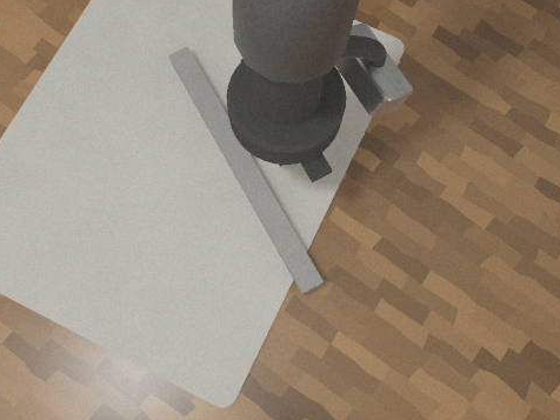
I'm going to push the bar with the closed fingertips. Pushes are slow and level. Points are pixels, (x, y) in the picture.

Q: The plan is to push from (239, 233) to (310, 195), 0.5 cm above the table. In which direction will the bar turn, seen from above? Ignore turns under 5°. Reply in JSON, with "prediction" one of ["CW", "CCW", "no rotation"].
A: {"prediction": "CCW"}

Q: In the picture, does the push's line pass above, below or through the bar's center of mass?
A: Below it

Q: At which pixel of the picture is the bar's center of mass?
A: (242, 165)
